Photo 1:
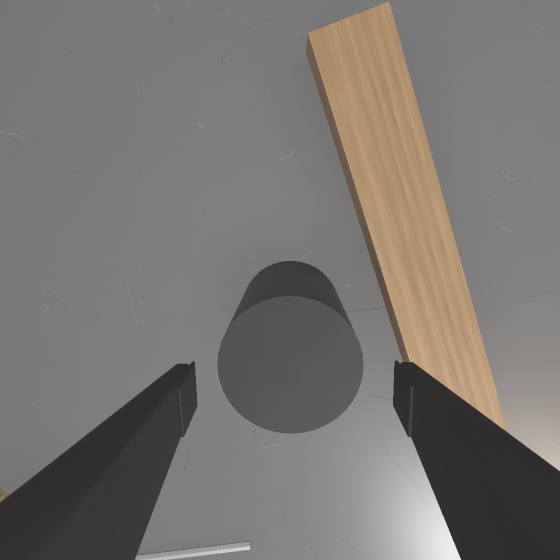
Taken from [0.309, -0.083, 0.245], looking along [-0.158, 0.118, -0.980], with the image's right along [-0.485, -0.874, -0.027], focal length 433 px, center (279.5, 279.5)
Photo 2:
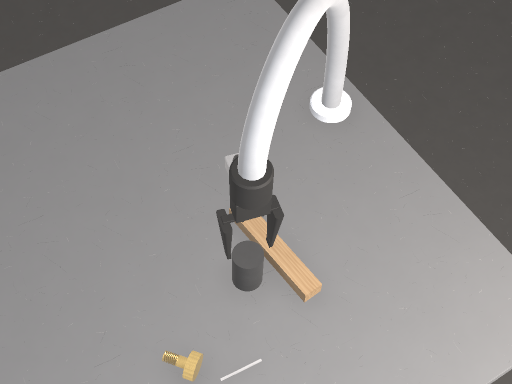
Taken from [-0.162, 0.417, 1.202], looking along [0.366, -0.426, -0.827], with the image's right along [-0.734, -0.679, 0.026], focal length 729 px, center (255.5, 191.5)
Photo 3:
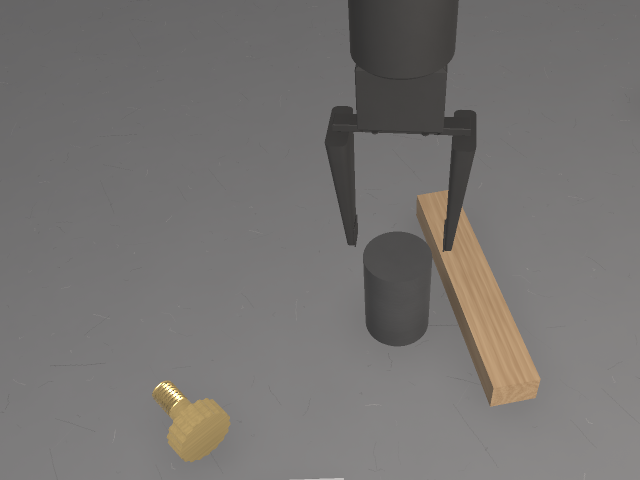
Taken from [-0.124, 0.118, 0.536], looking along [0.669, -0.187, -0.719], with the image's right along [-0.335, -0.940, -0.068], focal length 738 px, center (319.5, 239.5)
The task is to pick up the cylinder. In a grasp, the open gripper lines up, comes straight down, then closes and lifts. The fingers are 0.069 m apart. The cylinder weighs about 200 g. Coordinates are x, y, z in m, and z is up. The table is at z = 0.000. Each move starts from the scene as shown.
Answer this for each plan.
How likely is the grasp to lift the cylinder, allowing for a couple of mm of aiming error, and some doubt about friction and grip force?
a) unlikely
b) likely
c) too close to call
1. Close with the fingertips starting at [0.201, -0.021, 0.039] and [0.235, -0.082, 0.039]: a
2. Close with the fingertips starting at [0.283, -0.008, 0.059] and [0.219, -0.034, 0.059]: a
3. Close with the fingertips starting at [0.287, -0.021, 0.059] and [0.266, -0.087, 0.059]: c
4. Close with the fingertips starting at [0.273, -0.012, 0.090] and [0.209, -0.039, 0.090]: a
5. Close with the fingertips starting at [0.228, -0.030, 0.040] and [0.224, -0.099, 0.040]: a
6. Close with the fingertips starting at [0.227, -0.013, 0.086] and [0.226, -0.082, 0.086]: a
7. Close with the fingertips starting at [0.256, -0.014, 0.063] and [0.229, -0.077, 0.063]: b
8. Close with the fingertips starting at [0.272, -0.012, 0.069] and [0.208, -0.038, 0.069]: a
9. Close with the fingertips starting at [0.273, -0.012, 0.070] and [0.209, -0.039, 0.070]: a
